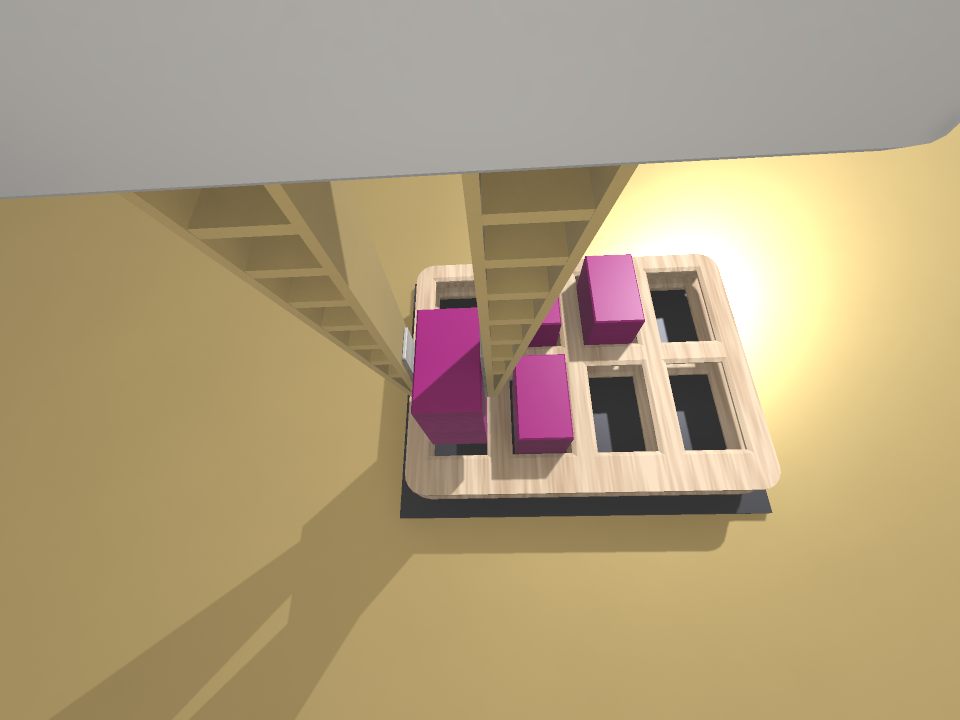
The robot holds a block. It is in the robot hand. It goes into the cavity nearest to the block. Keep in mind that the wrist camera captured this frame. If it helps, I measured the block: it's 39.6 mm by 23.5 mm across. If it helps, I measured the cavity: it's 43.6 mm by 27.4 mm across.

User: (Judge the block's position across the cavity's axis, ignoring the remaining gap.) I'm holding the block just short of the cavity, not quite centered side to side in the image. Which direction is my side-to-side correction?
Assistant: Leftward.
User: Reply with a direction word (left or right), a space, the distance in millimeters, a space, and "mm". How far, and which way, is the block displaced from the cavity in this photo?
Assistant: right 2 mm
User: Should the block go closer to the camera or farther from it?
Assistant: Farther
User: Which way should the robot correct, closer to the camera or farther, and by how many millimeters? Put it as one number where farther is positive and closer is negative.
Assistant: +2 mm
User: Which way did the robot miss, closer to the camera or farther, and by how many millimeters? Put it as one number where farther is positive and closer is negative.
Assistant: -2 mm
